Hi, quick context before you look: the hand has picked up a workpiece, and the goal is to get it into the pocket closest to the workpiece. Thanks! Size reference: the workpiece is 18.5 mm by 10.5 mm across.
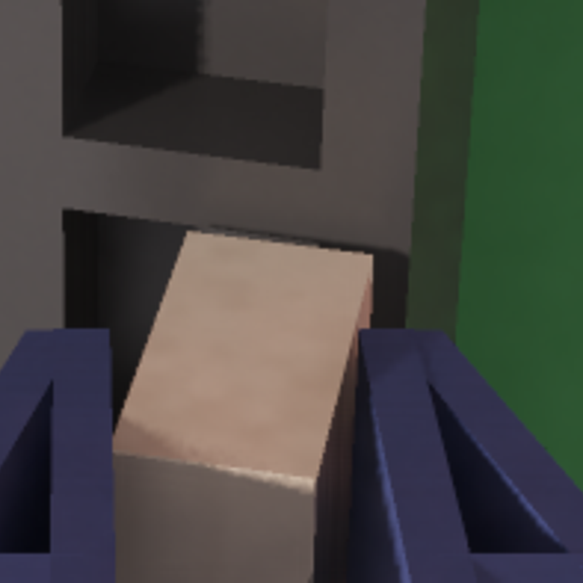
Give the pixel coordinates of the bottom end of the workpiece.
(276, 377)
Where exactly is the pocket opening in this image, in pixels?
(185, 387)
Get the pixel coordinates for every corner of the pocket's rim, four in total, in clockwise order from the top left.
(62, 207), (317, 242), (303, 559), (64, 521)
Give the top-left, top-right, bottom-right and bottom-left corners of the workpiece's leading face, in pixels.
(188, 230), (373, 253), (360, 519), (184, 493)
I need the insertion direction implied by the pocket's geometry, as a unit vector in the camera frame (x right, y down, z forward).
[0.24, -0.44, 0.86]
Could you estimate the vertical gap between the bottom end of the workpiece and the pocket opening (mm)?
1
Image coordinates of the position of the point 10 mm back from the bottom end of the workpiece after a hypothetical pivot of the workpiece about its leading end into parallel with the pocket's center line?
(243, 488)
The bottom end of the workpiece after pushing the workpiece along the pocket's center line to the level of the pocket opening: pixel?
(280, 364)
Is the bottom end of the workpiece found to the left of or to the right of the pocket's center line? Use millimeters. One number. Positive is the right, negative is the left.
5
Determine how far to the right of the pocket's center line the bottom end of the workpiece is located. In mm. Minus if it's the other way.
5
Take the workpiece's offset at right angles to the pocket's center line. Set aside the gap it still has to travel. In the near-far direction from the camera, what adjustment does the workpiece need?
Move it farther from the camera.
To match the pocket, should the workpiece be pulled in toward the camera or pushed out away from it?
Pushed out
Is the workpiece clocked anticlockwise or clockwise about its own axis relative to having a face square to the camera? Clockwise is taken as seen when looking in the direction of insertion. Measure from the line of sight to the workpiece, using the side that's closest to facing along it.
Anticlockwise
